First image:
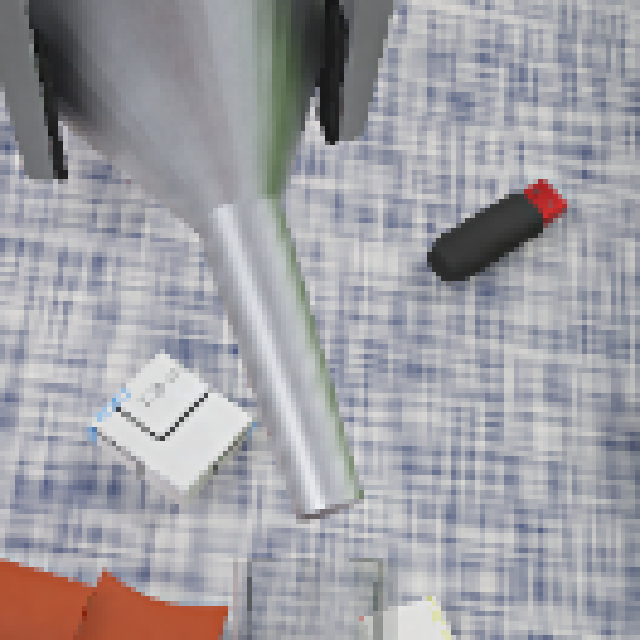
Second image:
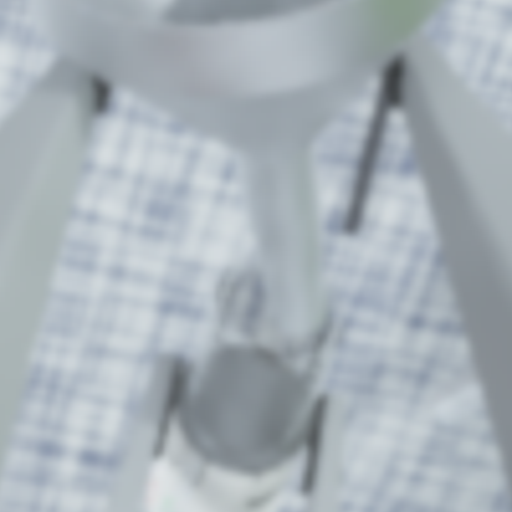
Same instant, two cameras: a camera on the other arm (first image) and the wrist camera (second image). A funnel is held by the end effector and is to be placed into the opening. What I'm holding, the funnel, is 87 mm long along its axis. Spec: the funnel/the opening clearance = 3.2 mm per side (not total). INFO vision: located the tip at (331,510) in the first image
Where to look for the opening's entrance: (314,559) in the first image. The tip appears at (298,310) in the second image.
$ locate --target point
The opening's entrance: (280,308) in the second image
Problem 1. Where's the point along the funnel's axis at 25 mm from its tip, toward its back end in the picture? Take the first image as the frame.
(277,338)
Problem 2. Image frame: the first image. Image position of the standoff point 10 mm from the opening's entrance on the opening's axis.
(314,489)
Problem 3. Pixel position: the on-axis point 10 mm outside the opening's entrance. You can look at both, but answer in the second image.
(291,277)
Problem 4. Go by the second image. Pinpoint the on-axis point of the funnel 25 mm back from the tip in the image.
(284,211)
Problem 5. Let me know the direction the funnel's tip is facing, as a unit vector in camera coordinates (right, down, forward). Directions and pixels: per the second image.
[0.12, 0.78, 0.62]
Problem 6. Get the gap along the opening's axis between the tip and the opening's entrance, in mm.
7
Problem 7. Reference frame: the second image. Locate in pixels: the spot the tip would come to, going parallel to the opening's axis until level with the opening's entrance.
(291,330)
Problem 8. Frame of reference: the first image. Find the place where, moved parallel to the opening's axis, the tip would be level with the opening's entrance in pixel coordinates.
(331,559)
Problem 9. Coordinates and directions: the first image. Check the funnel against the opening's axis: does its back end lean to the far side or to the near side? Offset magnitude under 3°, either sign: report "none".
far side
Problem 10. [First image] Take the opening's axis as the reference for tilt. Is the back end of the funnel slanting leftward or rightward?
It slants leftward.
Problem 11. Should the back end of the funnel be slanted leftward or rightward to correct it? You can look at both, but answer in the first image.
It should be slanted rightward.
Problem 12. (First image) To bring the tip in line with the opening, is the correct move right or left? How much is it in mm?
2 mm left
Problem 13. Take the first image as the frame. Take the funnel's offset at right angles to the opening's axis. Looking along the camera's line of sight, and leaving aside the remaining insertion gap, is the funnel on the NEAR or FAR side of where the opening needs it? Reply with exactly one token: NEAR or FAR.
NEAR
